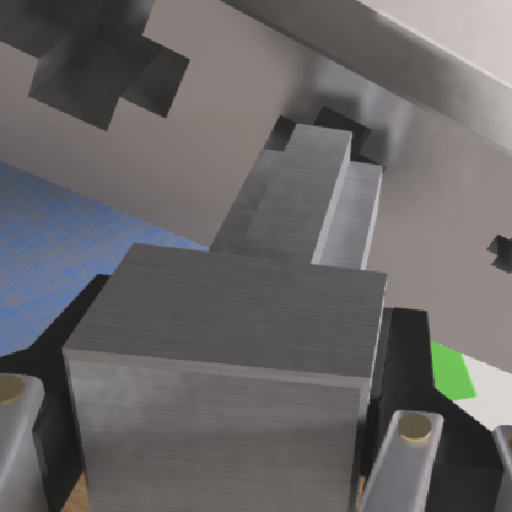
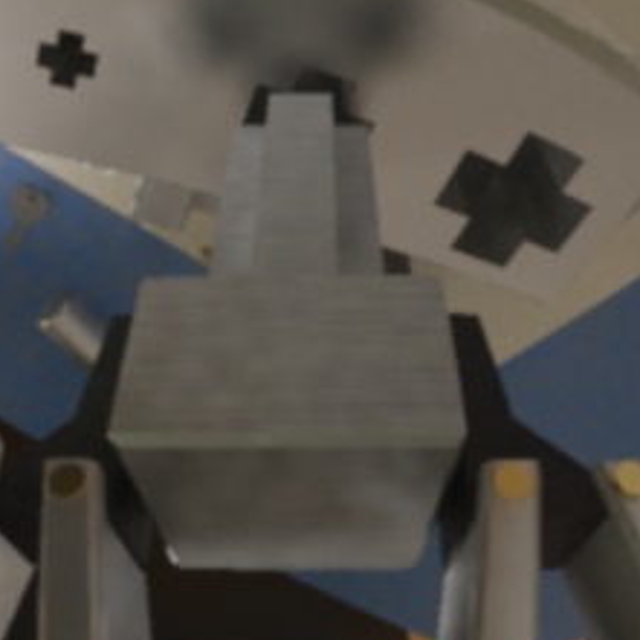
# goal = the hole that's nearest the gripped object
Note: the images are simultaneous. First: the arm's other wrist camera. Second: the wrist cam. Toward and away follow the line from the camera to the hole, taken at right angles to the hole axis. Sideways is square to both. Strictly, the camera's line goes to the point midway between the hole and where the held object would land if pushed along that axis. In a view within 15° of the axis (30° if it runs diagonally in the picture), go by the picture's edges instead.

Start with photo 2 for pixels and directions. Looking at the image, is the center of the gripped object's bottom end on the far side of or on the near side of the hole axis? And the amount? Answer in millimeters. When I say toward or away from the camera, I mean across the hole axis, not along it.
far side, 1 mm
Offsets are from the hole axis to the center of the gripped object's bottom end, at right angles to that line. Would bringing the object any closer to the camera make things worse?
No
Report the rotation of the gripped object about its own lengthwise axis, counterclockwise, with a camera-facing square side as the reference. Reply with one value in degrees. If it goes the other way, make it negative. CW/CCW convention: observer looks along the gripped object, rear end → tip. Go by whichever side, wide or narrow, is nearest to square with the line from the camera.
+3
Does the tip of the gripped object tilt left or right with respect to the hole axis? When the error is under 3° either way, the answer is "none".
none
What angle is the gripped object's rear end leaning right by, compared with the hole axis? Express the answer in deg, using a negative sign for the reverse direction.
-1
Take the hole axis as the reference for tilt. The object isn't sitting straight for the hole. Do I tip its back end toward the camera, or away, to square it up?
Toward
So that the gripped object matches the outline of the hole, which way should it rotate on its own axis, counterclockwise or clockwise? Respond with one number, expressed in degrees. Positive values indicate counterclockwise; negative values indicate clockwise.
-22
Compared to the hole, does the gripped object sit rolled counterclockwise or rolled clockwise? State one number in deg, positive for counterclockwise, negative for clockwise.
+22
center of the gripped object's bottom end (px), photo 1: (321, 179)
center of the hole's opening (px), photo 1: (323, 160)
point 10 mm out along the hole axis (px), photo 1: (315, 183)
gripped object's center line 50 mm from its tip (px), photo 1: (271, 322)
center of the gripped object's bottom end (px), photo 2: (301, 149)
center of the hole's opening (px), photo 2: (307, 126)
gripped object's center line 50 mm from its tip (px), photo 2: (295, 332)
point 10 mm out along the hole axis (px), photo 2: (307, 148)
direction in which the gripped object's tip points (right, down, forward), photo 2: [0.00, -0.82, 0.57]
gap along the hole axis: 9 mm
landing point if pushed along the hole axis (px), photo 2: (302, 128)
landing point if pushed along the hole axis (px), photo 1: (328, 158)
